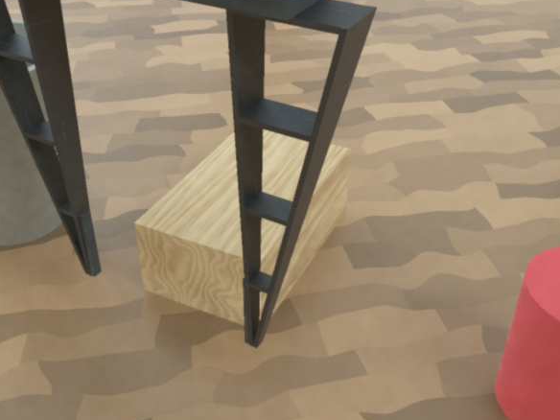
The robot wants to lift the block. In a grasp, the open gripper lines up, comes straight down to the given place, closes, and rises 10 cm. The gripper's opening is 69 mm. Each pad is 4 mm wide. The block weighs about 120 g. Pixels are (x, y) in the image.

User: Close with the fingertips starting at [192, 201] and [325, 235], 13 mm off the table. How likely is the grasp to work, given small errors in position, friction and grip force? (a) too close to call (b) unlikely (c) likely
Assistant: c
